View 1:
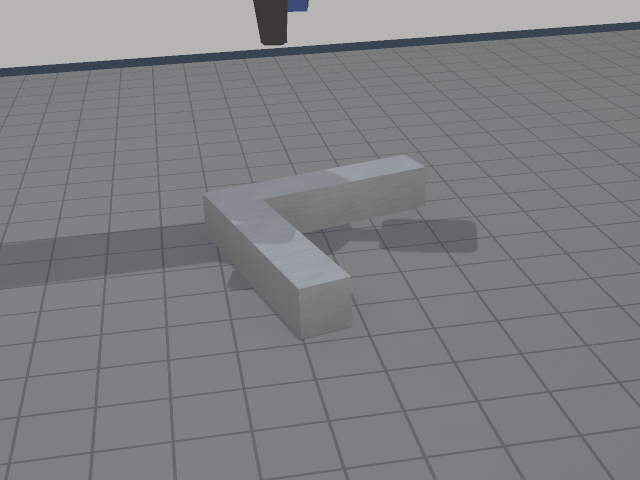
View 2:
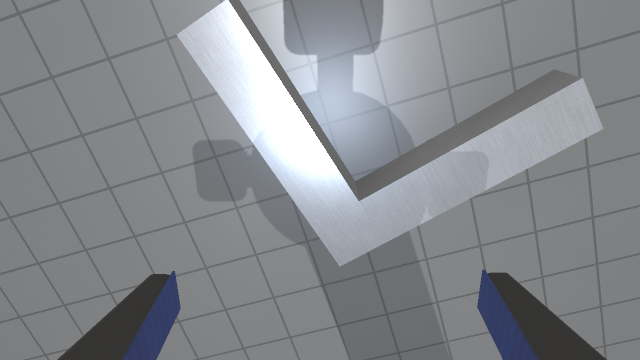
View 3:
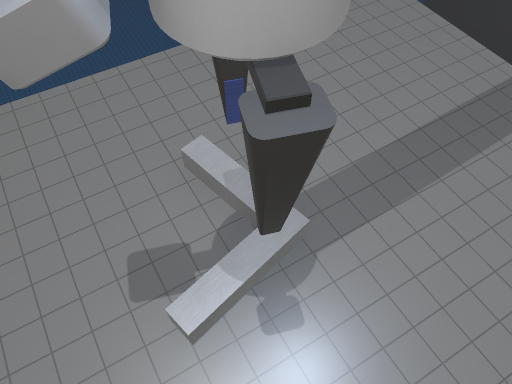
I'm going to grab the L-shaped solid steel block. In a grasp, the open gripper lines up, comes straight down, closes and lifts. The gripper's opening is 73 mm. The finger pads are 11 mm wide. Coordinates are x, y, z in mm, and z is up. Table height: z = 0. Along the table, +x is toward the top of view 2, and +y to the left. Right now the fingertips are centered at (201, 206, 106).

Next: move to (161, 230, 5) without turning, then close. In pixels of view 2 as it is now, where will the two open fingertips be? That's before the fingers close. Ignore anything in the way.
(201, 234) and (351, 233)

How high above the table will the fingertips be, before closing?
5 mm

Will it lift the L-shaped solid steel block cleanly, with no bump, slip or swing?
No.

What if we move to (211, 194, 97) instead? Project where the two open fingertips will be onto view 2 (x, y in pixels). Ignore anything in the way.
(233, 234) and (523, 232)

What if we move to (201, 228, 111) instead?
(80, 300) and (392, 299)
